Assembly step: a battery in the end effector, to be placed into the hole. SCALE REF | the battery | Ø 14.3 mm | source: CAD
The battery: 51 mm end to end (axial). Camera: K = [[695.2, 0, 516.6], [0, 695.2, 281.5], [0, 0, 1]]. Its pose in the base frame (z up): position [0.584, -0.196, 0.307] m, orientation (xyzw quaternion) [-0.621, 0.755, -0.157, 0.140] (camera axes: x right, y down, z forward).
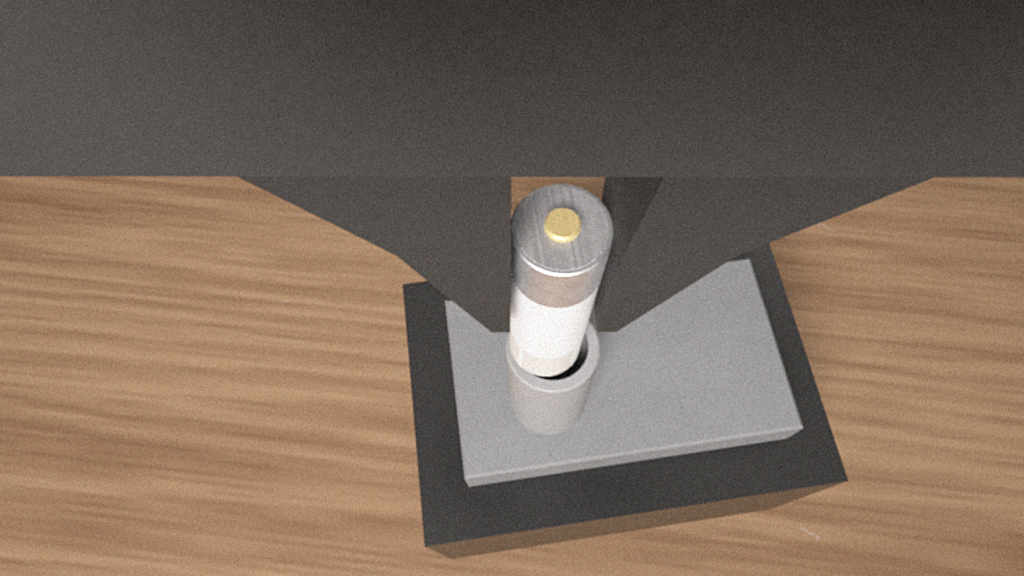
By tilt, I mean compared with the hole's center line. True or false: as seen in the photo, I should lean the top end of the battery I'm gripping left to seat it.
True
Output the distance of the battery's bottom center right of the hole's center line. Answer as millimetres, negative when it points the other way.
-1.7
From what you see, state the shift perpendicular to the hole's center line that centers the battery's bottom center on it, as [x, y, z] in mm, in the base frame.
[-0.4, -1.6, 0.0]
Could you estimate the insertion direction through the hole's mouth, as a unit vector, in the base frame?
[0.00, 0.00, -1.00]
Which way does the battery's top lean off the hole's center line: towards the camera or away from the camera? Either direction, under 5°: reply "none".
none
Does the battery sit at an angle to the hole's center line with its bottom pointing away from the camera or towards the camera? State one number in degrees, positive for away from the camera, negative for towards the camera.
+1
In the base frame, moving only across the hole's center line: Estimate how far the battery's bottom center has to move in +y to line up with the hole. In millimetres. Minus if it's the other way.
-1.6
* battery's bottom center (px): (544, 342)
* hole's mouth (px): (552, 345)
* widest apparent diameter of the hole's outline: 71 px
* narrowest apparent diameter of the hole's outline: 67 px
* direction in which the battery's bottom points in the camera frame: [-0.01, 0.40, 0.92]
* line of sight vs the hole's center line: 19°
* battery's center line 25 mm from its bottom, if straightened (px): (547, 293)
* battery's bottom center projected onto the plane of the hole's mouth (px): (544, 345)
